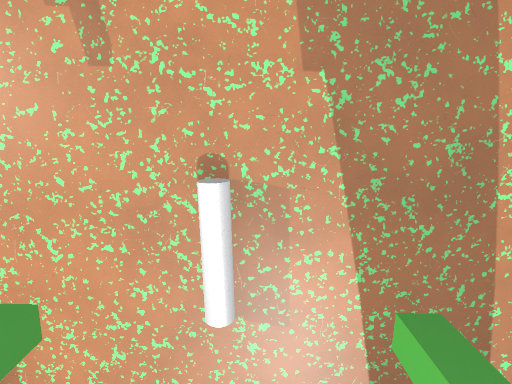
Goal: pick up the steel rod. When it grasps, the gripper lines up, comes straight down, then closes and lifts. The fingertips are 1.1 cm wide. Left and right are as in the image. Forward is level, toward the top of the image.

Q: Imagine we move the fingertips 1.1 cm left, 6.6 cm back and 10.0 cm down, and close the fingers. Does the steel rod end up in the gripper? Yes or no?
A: Yes
